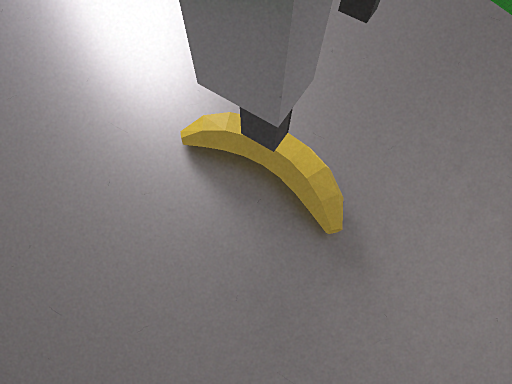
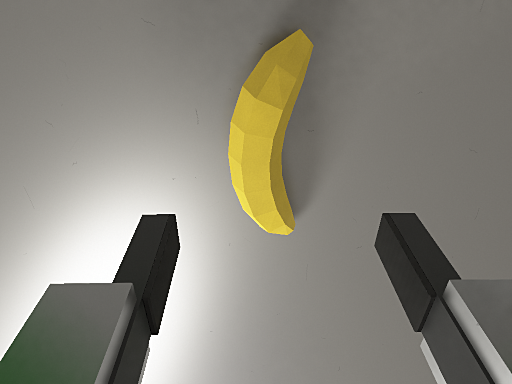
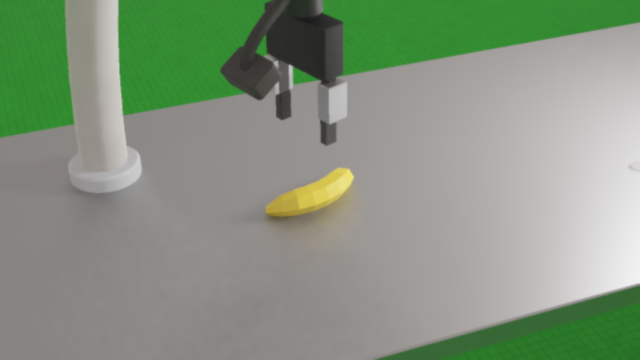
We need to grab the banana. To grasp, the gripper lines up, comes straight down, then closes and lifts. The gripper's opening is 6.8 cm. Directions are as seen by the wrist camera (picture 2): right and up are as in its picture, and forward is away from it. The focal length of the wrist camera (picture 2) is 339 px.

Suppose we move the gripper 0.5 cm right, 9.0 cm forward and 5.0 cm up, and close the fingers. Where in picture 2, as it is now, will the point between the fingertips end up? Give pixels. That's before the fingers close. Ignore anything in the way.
(276, 131)

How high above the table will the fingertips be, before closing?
0.4 cm

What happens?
It's held firmly, and lifts cleanly.

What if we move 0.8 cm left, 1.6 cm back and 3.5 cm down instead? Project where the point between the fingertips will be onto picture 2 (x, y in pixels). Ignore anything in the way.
(256, 356)

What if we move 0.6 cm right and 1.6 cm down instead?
(296, 277)

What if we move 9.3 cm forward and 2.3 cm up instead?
(268, 175)

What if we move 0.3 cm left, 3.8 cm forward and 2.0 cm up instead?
(266, 175)

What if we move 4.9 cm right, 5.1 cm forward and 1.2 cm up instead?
(371, 193)

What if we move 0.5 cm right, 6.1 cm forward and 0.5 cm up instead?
(280, 206)

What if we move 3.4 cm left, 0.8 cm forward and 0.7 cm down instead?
(183, 245)

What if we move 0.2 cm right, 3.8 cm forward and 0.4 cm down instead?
(277, 228)
